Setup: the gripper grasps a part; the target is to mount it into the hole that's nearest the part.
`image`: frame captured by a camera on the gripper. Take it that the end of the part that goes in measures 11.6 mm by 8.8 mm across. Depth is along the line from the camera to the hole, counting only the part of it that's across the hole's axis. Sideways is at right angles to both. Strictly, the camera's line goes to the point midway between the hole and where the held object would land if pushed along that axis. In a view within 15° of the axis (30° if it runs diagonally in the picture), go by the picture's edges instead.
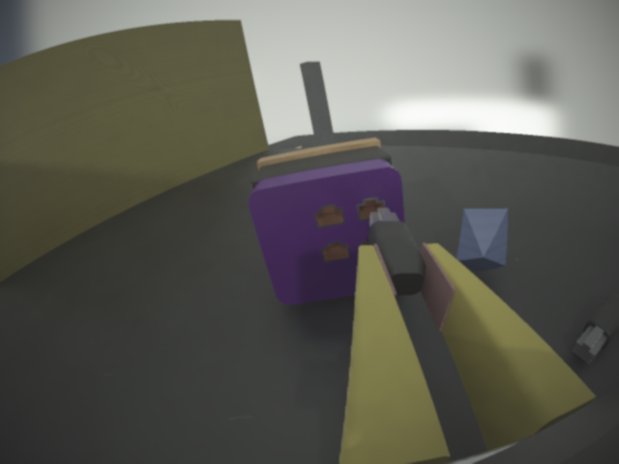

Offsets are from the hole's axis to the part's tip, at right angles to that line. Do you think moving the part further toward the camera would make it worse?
No

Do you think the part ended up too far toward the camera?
No

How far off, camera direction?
2.1 mm too far from the camera.

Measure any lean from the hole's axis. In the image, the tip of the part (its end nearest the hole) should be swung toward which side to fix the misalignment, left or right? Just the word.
left

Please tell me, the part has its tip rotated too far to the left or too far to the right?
Too far to the right.

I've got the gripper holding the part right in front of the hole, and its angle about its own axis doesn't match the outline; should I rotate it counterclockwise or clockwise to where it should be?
Rotate it 10° counterclockwise.

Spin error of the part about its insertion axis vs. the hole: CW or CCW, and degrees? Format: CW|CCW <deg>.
CW 10

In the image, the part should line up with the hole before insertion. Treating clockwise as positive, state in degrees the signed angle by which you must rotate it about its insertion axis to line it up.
-10°

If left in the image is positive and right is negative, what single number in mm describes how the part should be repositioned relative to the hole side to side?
+2.6 mm
